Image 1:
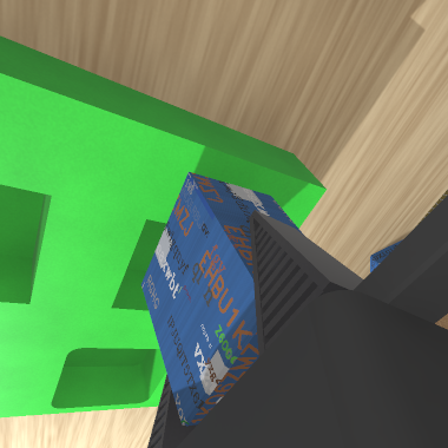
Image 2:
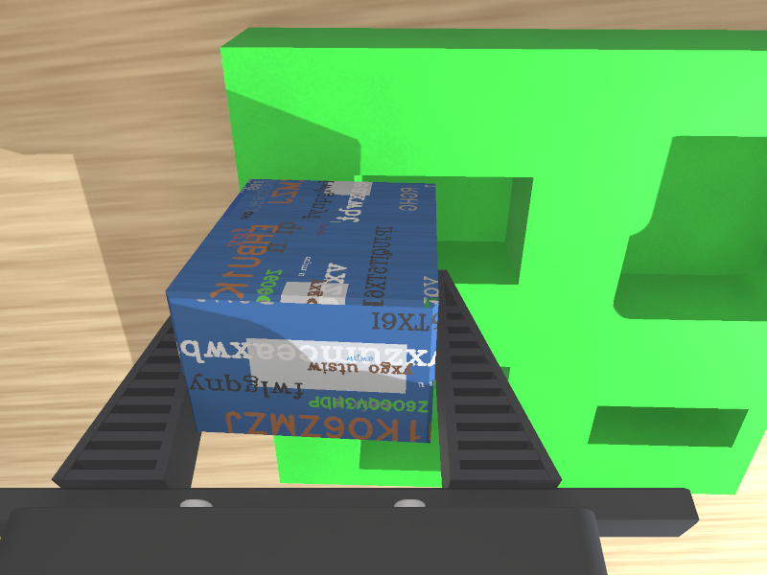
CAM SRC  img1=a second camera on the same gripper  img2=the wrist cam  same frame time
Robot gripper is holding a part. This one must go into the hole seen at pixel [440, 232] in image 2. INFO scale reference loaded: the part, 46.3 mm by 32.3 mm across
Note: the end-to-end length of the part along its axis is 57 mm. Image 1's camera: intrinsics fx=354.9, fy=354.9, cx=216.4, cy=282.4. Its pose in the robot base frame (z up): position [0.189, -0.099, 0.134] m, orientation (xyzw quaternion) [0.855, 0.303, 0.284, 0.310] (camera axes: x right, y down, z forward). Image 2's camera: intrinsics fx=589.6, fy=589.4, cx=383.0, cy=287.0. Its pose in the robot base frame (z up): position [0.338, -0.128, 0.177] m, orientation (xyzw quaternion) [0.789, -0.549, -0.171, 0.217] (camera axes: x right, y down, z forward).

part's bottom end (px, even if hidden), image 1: [203, 239]
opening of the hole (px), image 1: [166, 273]
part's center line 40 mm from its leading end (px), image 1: [247, 324]
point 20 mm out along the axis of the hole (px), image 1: [177, 309]
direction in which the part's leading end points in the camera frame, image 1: [-0.34, -0.68, 0.65]
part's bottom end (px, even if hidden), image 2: [344, 238]
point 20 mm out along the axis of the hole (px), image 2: [444, 268]
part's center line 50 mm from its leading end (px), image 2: [311, 352]
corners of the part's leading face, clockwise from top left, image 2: [254, 181], [431, 185], [426, 291], [266, 285]
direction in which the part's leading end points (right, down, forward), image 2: [0.07, -0.50, 0.86]
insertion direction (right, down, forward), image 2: [0.03, -0.53, 0.85]
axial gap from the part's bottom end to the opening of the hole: 9.2 mm
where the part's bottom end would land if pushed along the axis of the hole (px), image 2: [347, 223]
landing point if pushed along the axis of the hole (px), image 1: [196, 224]
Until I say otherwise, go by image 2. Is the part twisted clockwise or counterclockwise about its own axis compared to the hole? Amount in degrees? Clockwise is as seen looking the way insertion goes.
0.0 deg
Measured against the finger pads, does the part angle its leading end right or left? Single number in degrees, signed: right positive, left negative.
3.8
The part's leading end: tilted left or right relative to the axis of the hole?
right
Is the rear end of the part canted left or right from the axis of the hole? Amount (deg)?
left, 2.0 deg
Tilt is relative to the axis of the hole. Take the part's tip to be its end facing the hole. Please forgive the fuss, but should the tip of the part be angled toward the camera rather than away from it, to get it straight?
Yes
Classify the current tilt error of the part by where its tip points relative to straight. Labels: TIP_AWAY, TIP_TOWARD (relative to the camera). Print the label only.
TIP_AWAY
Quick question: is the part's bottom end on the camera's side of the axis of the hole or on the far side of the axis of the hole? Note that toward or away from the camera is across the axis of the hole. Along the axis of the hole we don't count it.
camera's side
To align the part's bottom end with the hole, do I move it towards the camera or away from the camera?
away
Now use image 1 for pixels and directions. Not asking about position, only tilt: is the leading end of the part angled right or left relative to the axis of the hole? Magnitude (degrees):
left, 2.5 deg
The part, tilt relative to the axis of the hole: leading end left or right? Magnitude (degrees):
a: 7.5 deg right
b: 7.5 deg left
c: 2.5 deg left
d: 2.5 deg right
c
